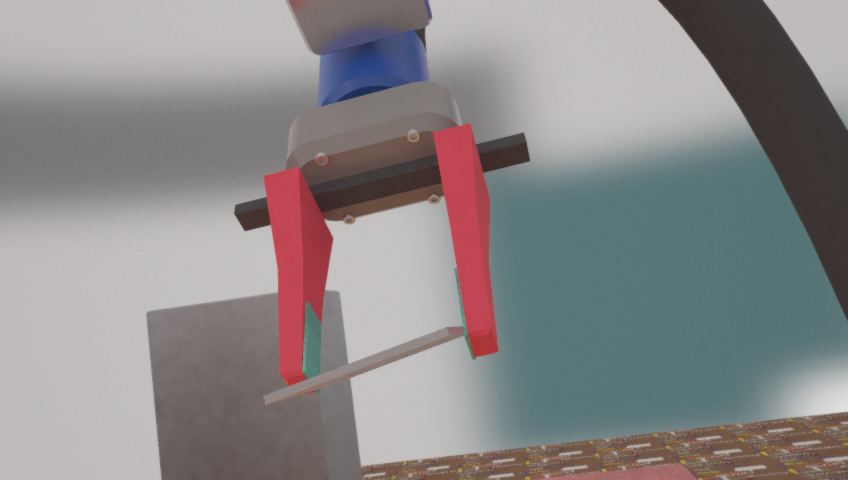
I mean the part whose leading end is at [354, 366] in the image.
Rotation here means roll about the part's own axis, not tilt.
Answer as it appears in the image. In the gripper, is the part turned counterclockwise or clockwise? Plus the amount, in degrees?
Counterclockwise, 8°
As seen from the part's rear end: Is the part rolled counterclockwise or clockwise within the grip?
Clockwise
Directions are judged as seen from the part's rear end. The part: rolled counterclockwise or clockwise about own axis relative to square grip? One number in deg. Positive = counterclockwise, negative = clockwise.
-8
